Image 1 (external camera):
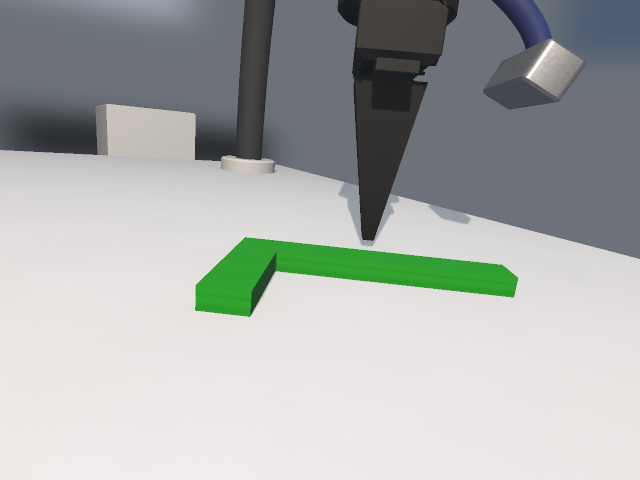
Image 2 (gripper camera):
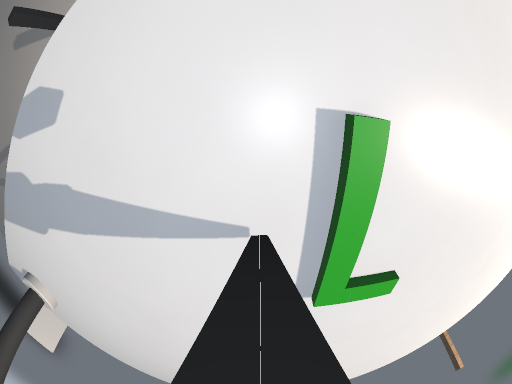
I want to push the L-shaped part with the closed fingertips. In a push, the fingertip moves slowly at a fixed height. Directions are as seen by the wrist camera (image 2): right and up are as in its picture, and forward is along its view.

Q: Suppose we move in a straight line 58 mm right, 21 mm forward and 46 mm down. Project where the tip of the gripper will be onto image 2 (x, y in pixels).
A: (334, 287)

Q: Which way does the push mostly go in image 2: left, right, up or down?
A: right

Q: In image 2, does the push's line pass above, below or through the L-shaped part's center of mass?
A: Below it

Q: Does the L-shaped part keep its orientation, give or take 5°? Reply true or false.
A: false
